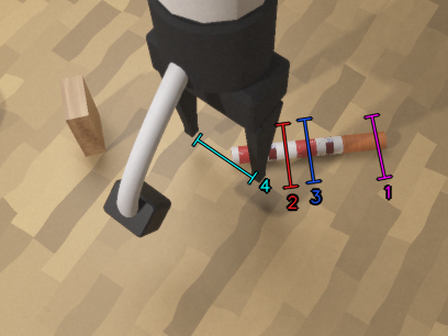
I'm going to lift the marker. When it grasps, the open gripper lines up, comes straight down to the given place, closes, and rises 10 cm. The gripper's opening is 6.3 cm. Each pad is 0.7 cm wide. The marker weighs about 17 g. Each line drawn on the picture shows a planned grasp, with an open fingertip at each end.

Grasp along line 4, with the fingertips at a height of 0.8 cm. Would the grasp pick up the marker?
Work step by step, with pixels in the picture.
Open fingertips: (197, 139) and (252, 177)
Way in: clear.
The fingers overlap it by 0.7 cm from their tips.
They only catch its edge, so the first finger pushes it aside.
Answer: No
